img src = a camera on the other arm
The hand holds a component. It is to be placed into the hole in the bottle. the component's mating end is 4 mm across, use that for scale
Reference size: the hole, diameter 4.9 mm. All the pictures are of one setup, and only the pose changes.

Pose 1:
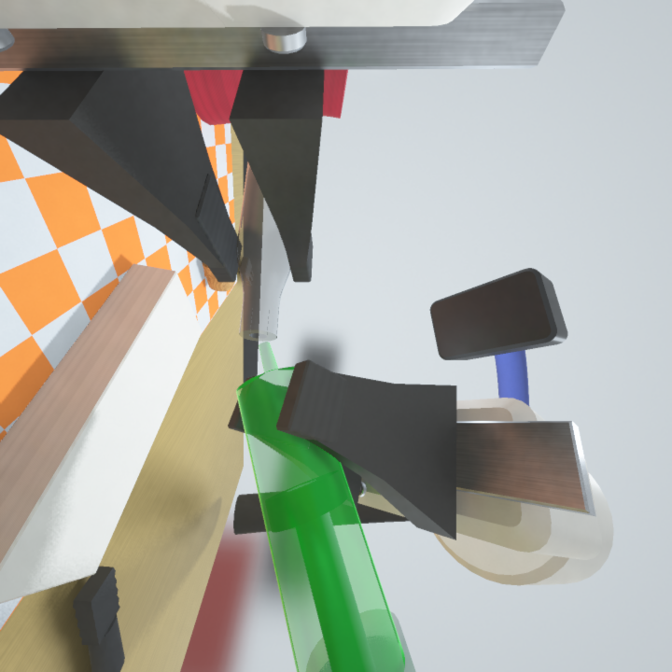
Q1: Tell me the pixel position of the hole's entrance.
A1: [258, 336]
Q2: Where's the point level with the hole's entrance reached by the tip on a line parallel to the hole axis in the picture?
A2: [264, 336]

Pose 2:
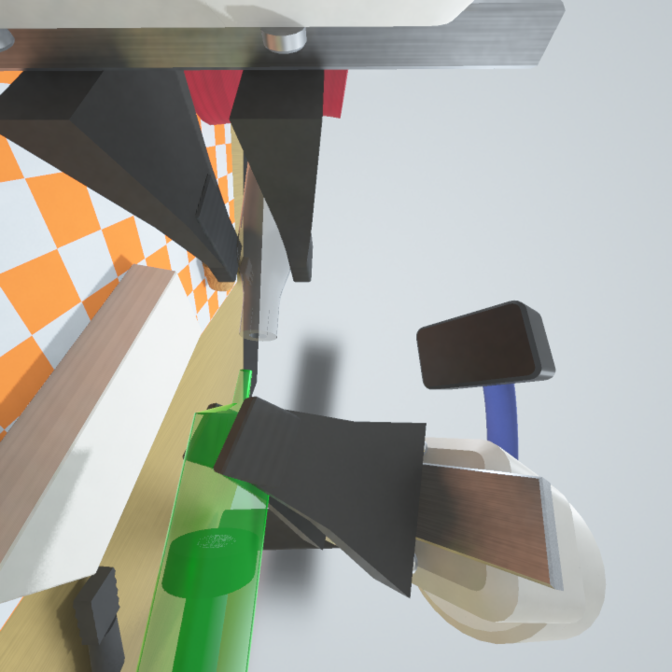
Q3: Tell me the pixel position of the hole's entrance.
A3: [258, 336]
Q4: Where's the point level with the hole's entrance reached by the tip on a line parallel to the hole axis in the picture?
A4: [249, 332]
